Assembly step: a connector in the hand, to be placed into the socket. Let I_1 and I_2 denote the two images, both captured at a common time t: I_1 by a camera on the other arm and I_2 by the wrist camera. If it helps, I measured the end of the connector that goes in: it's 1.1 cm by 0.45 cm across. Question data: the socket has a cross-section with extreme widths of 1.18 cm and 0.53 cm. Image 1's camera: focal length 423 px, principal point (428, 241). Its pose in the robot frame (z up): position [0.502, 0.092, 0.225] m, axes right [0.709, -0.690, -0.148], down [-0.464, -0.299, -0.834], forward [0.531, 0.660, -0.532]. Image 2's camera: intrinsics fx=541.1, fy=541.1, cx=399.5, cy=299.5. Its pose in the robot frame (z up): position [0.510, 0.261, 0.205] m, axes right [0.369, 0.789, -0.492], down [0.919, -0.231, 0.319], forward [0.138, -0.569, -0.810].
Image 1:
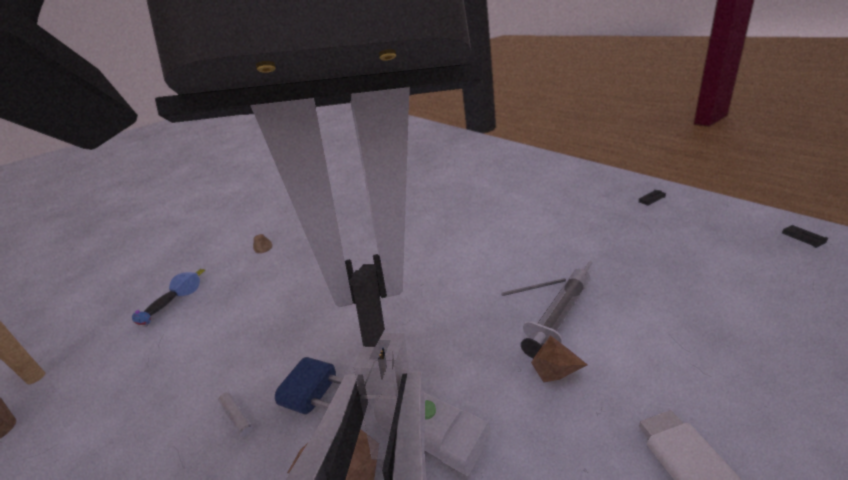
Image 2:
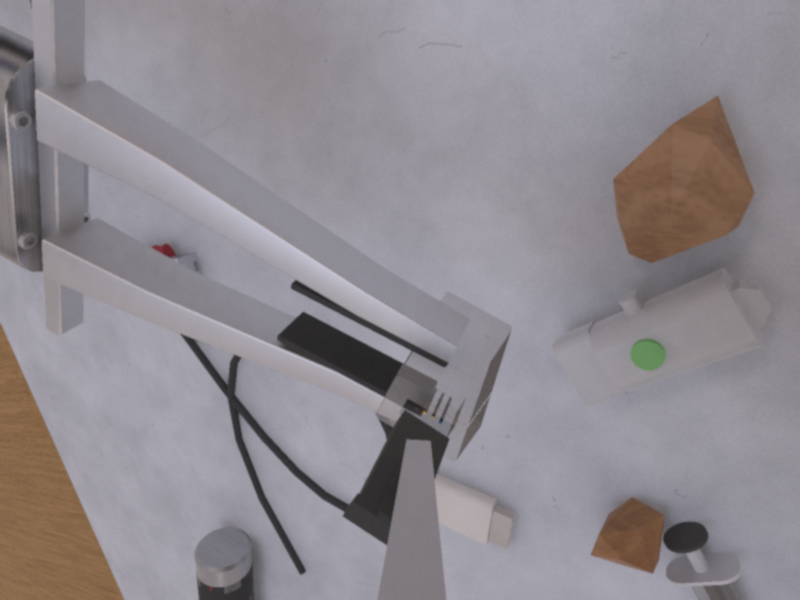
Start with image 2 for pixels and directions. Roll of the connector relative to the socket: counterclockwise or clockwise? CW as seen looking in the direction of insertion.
Clockwise
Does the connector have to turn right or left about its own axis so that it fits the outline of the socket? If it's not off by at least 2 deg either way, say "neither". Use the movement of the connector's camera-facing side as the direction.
Left
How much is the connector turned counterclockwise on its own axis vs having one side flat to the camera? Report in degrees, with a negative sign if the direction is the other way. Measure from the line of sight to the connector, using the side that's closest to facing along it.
-10
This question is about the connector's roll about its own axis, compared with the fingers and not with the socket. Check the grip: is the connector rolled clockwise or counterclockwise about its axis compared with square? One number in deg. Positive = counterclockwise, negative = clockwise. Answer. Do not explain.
-26
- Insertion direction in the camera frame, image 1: [0.10, 0.93, 0.35]
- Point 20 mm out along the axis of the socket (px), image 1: (372, 300)
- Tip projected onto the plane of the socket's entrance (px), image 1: (376, 349)
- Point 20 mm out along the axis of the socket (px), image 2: (395, 486)
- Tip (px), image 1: (374, 338)
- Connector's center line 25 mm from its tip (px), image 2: (380, 524)
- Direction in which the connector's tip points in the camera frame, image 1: [0.09, 0.93, 0.35]
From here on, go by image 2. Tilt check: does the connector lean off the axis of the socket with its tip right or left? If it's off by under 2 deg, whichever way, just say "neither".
neither
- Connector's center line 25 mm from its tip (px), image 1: (364, 274)
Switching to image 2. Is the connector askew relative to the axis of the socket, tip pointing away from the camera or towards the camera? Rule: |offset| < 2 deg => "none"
none
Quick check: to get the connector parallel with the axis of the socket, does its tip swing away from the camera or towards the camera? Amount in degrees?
0 deg
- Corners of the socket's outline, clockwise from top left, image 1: (377, 339), (391, 339), (383, 359), (368, 359)
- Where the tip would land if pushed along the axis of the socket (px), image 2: (429, 415)
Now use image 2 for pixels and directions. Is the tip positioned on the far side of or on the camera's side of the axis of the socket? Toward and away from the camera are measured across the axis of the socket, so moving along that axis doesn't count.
Camera's side
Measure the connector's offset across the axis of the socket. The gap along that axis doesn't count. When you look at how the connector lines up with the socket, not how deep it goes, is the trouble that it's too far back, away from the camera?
No
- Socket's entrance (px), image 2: (426, 419)
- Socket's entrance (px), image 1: (380, 349)
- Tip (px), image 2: (422, 429)
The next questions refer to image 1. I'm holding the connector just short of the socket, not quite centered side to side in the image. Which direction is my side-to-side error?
Leftward.
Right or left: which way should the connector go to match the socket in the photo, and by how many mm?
Right, 1.4 mm
